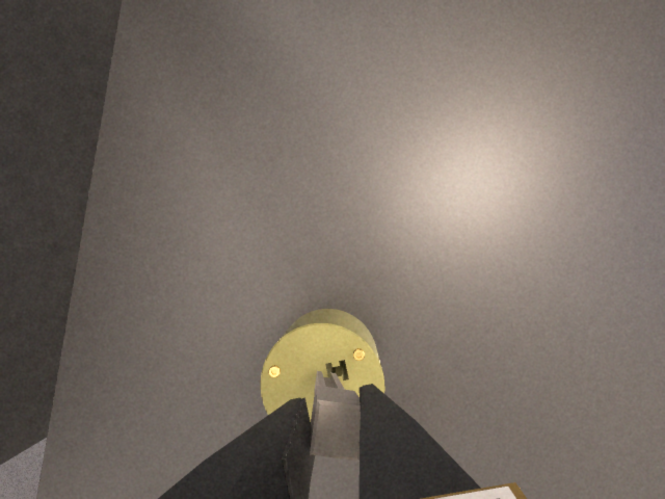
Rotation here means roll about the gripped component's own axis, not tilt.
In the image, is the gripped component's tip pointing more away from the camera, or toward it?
Away

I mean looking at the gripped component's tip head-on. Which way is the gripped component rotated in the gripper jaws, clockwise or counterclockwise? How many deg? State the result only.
Counterclockwise, 19.4°

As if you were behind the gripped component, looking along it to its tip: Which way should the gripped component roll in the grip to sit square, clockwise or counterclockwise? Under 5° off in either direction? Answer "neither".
Counterclockwise

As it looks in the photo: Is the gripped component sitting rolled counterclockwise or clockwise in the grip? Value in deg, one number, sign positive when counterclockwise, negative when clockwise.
-19.4
